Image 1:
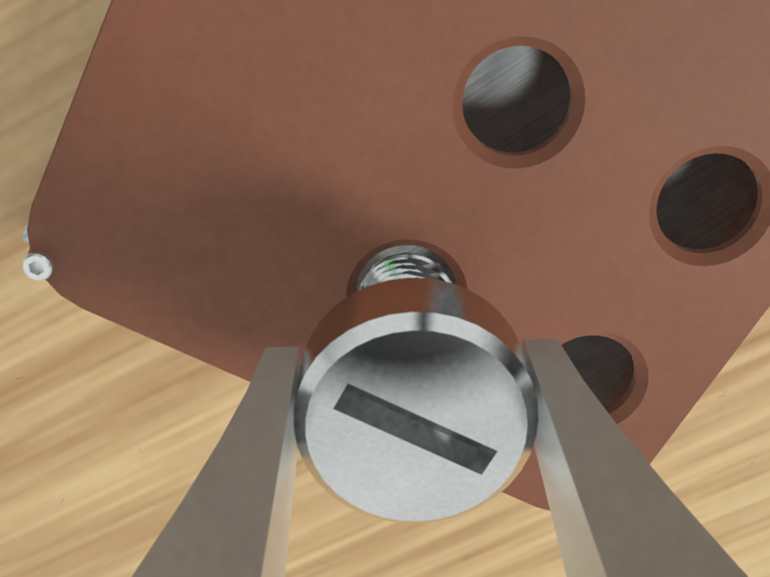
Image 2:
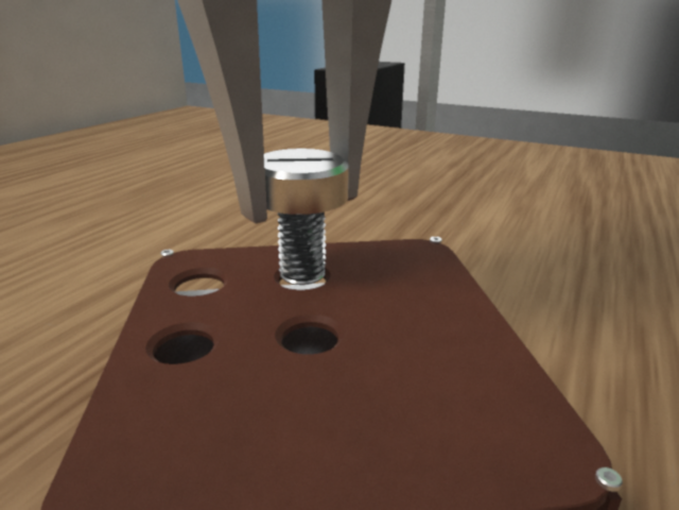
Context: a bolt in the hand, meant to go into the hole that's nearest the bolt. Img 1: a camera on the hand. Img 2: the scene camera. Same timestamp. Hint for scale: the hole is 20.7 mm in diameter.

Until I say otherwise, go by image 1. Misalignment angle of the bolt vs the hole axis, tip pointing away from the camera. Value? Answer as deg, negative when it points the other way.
1

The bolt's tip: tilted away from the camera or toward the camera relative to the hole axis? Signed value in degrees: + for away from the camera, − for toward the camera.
1

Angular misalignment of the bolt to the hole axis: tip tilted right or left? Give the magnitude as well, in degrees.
0°

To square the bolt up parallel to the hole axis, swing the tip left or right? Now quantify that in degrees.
0°
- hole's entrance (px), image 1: (406, 296)
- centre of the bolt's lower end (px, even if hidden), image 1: (406, 296)
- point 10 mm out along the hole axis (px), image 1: (408, 317)
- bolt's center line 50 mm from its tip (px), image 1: (416, 426)
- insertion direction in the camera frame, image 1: [-0.01, -0.41, 0.91]
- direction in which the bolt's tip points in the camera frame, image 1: [0.00, -0.40, 0.92]
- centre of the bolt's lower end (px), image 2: (302, 274)
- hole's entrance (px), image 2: (302, 275)
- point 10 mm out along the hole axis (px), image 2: (301, 254)
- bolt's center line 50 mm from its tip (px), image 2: (300, 162)
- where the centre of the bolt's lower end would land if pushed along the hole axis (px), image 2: (302, 275)
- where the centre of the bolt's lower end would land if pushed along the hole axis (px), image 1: (406, 295)

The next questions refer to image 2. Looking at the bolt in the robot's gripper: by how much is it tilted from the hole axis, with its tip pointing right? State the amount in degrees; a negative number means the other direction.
-1

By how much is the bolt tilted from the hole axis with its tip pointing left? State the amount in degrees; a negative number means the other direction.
1

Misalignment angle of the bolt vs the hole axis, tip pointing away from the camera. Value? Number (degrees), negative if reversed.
0

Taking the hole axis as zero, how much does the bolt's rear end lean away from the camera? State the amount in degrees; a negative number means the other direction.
0
